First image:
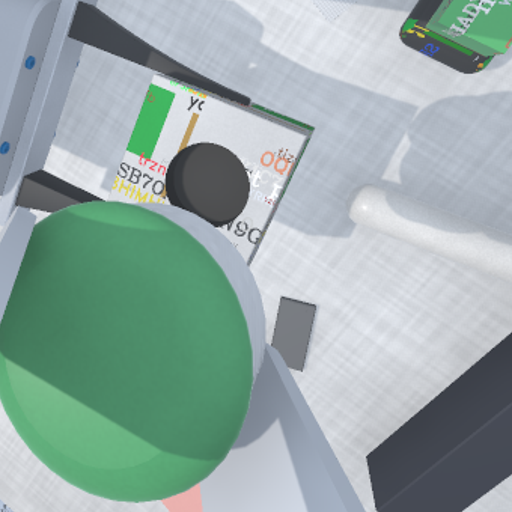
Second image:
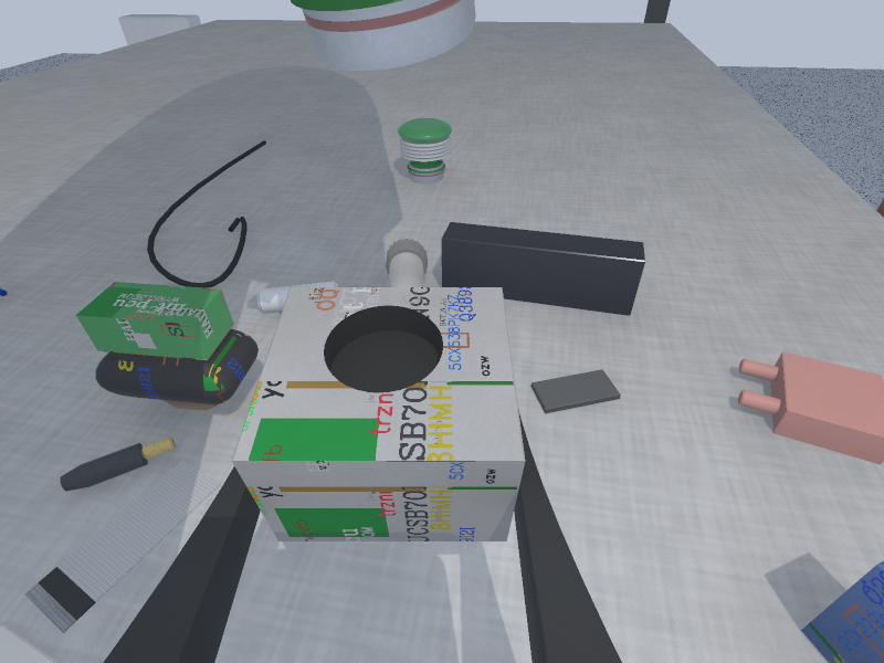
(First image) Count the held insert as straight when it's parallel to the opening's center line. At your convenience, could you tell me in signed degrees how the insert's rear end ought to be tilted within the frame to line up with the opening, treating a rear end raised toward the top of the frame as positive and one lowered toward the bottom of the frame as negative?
-9°
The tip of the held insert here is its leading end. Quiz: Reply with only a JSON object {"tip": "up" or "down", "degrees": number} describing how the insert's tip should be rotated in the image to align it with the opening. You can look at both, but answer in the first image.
{"tip": "up", "degrees": 9}
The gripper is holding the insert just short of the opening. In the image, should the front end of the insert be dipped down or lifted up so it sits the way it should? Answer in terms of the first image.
up
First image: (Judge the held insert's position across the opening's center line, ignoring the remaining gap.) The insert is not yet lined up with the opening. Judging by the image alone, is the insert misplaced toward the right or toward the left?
Toward the right
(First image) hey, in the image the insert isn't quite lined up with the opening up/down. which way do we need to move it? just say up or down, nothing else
up
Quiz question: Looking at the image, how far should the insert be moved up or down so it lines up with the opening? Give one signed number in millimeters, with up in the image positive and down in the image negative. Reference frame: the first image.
+11.4 mm
